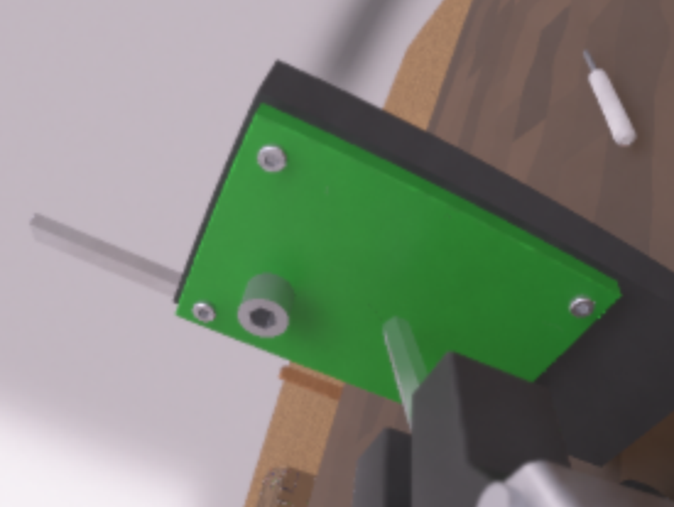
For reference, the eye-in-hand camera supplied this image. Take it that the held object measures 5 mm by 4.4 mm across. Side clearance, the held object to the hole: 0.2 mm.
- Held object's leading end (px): (395, 328)
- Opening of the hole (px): (262, 318)
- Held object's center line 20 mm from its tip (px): (414, 384)
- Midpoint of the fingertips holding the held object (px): (447, 429)
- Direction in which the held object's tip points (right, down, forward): [-0.19, -0.45, 0.88]
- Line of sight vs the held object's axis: 26 degrees
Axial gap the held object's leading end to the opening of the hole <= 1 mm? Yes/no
Yes
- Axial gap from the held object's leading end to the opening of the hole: 0.9 mm
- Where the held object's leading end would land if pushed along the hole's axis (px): (396, 324)
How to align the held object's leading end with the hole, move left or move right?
Left
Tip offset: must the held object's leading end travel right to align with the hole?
No
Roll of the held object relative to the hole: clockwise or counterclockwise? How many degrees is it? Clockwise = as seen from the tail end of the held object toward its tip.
Unclear from this view: somewhere between 8 degrees clockwise and 21 degrees counterclockwise. I'd look again from closer, or from another side.
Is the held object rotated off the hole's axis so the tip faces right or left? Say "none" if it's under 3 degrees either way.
Left
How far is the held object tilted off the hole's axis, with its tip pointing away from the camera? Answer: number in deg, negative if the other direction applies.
21
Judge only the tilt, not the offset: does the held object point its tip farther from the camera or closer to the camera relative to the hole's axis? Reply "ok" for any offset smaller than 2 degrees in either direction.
Farther
